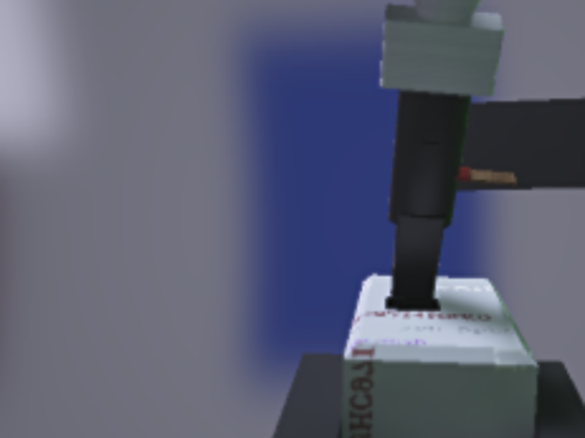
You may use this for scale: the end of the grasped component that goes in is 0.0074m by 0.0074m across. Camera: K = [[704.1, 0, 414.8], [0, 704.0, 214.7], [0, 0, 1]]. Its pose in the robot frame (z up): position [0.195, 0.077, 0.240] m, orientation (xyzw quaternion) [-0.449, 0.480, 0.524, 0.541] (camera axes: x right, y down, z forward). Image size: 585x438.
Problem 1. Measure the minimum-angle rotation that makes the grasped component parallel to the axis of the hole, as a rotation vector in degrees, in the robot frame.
[1, -7, 27]
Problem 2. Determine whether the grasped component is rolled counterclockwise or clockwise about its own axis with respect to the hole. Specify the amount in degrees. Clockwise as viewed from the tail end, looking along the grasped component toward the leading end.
Unclear from this view: probably between 24.0 degrees clockwise and 4.0 degrees counterclockwise. A closer look or another angle would help.
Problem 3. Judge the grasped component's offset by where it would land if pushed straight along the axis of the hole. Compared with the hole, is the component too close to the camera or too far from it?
Too far
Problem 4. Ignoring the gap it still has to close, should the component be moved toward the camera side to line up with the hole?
Yes
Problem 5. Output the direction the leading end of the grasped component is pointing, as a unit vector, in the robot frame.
[-0.78, 0.60, 0.18]
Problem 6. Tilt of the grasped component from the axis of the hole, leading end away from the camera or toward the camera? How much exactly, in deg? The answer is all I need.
away, 28.0 degrees
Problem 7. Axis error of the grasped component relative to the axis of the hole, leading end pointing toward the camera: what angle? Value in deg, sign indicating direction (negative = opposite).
-28.0
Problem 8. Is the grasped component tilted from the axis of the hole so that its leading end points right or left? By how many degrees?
left, 3.5 degrees
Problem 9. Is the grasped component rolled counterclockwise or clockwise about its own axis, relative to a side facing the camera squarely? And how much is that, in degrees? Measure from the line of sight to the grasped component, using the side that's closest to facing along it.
Hard to tell from this view: somewhere between 12.0 degrees clockwise and 16.0 degrees counterclockwise. A closer look or another angle would help.
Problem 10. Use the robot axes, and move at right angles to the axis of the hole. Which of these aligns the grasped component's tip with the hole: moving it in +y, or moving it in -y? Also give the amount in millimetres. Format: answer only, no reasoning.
-y, 5 mm
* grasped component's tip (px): x=412, y=284
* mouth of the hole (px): x=412, y=303
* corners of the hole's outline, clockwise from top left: x=387, y=296, x=436, y=298, x=439, y=311, x=386, y=309
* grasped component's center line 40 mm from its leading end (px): x=437, y=69
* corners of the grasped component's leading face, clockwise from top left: x=391, y=269, x=433, y=272, x=433, y=300, x=390, y=297
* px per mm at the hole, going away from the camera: 1.6
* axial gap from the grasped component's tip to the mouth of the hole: 2 mm
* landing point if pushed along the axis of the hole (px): x=411, y=295
